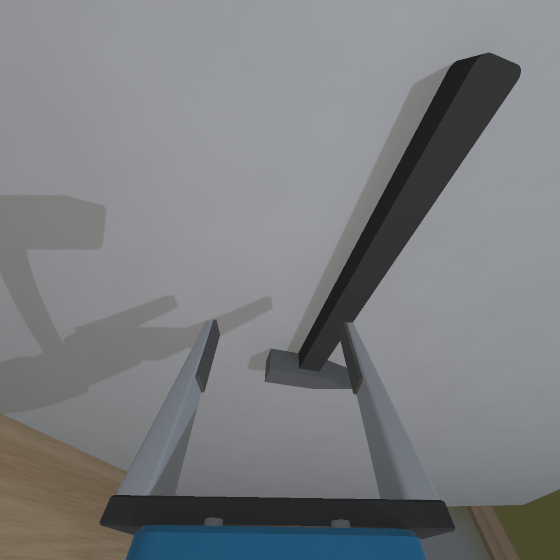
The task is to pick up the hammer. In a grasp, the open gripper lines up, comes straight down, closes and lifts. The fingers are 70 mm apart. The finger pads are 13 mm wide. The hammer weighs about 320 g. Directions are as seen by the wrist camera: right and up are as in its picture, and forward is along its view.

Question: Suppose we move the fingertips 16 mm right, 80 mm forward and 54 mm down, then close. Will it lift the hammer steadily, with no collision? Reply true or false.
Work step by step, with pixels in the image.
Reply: Open fingertips: (259, 367) and (334, 368)
Their height above the table: 19 mm
Way in: clear.
The fingers overlap it by 3 mm from their tips.
They meet a corner or a slope.
That's too steep for friction to hold.
Answer: false

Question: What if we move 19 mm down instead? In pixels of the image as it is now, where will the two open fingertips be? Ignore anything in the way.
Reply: (218, 359) and (341, 361)
